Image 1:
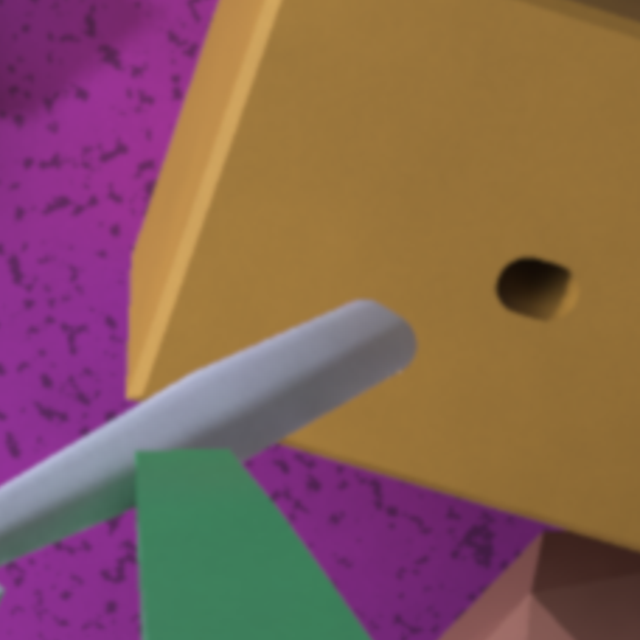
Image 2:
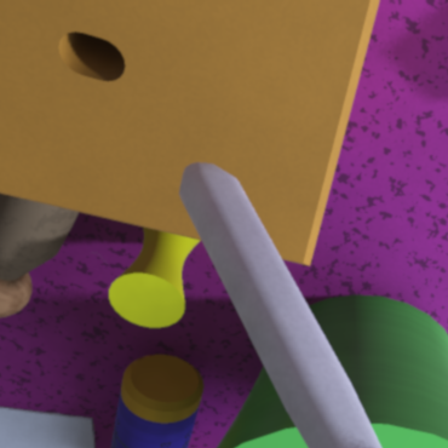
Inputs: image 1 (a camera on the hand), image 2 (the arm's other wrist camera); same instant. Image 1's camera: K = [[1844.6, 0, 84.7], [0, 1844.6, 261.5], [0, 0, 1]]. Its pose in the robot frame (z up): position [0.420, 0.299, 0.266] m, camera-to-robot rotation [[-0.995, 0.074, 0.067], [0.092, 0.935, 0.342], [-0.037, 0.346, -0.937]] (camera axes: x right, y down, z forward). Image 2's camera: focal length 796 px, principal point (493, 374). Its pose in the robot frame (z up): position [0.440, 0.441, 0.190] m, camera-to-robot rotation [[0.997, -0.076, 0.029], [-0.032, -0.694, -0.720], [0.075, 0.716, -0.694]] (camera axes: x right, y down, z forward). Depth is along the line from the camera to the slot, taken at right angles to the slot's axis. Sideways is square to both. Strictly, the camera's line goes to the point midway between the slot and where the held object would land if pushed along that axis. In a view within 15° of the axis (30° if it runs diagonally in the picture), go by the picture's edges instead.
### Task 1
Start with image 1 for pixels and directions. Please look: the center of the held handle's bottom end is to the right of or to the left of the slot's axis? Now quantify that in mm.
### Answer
Left, 17.1 mm

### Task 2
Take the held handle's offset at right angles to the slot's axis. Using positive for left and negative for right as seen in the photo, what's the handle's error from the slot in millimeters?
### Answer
+17.1 mm

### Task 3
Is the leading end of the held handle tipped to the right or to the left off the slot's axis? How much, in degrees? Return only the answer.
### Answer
Right, 19.2°

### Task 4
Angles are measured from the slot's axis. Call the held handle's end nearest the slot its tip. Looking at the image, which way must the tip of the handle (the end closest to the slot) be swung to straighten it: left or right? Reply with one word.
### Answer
left

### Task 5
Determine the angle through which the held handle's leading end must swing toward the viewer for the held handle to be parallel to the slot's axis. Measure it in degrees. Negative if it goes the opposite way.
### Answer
21.3

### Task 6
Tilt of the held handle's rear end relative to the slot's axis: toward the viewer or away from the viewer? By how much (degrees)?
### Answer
Toward, 21.3°

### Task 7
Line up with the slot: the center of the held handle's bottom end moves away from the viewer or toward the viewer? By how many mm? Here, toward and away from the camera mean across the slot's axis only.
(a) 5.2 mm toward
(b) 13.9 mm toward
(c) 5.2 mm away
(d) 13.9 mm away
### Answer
d

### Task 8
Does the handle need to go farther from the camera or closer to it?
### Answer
Farther from the camera, by 13.9 mm.

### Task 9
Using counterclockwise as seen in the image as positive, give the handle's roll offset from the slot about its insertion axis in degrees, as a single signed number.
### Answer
-7.3
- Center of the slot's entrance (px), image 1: (537, 289)
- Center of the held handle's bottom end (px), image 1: (389, 330)
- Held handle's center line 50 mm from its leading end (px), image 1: (192, 430)
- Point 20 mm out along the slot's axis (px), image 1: (571, 353)
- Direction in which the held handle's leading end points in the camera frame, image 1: [0.48, -0.14, 0.87]
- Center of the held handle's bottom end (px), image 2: (201, 173)
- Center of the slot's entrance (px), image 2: (92, 57)
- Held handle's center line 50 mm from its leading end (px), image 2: (336, 428)
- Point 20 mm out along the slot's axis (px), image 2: (55, 115)
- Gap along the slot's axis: 26.9 mm
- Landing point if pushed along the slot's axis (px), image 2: (228, 90)
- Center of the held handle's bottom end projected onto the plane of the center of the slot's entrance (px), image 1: (363, 245)
